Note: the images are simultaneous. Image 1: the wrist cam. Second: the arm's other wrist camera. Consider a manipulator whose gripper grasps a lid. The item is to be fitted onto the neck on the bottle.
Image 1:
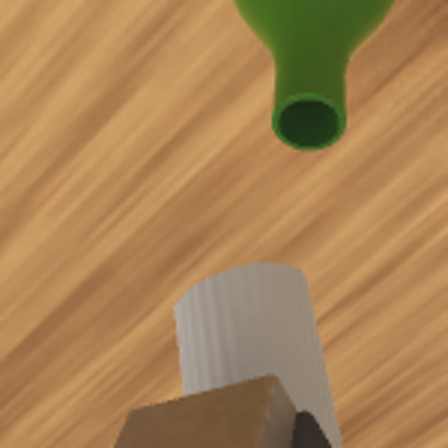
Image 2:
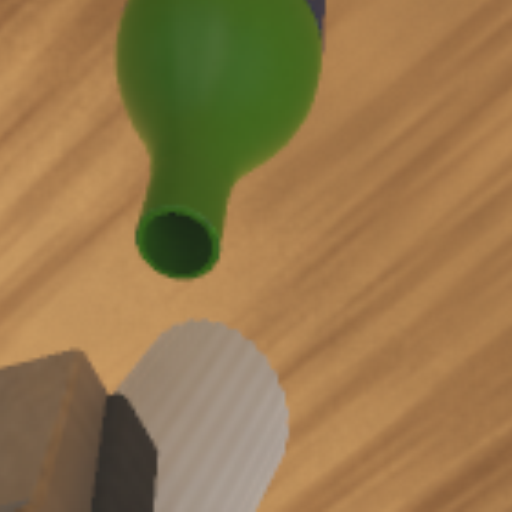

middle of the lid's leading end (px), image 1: (241, 295)
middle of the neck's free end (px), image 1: (308, 123)
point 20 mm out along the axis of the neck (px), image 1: (304, 247)
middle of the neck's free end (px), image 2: (177, 243)
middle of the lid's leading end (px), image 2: (213, 403)
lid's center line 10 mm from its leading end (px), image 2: (174, 463)
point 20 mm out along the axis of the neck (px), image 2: (147, 385)
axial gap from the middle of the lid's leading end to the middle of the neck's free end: 0.024 m
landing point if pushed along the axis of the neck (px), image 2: (238, 229)
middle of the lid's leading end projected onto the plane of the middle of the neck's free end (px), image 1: (257, 141)
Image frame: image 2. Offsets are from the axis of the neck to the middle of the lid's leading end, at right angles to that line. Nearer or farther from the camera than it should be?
nearer
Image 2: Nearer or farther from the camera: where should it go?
farther
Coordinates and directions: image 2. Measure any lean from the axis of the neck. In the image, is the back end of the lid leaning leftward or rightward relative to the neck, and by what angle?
Leftward, 16°
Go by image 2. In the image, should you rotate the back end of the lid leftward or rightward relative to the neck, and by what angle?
Rightward, 16°
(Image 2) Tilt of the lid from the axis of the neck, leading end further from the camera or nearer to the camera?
further
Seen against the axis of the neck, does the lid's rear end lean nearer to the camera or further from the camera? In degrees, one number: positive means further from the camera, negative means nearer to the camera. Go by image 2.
-14
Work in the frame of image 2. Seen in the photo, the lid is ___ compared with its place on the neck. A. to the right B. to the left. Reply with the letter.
A
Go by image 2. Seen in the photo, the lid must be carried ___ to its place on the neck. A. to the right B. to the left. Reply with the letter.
B
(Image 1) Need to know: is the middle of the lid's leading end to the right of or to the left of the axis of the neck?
left
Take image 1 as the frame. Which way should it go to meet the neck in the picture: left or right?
Right
